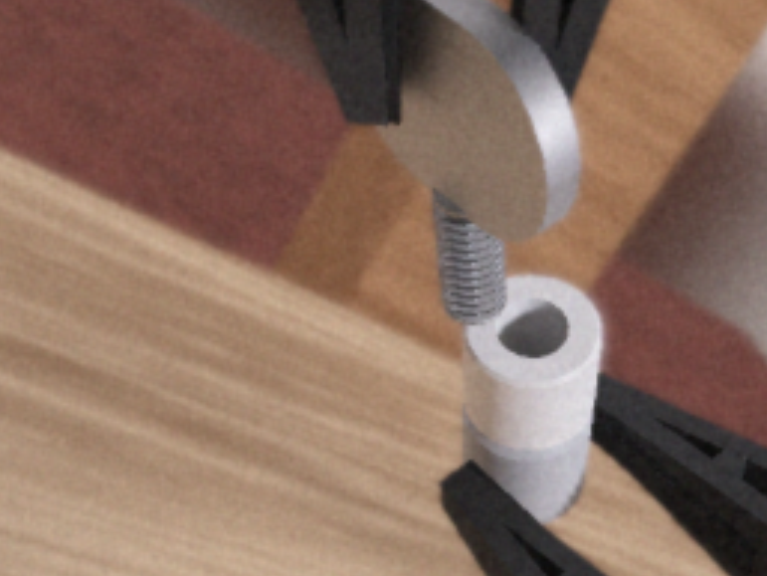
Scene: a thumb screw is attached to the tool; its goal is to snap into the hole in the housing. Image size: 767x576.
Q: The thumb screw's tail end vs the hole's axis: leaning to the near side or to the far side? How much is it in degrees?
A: 5° to the far side
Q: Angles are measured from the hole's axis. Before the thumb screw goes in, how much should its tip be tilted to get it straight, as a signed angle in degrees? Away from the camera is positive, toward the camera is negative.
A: +5°
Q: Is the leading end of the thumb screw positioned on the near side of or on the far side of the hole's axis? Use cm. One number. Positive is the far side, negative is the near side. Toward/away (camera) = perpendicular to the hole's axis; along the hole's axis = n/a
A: -0.04
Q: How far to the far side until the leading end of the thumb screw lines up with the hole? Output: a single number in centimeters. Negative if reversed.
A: 0.04
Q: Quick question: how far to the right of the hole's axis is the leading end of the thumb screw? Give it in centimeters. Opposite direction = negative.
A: -0.53
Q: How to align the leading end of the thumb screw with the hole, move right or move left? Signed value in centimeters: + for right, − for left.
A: 0.53
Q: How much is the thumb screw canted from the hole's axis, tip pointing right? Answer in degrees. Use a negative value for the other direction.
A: 4
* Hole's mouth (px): (532, 327)
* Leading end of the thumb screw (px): (474, 302)
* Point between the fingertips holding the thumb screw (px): (453, 107)
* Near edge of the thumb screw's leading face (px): (473, 327)
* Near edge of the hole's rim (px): (531, 357)
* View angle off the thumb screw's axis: 47°
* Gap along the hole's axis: 0.33 cm
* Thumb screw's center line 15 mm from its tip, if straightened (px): (474, 168)
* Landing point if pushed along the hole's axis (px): (474, 329)
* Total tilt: 6°
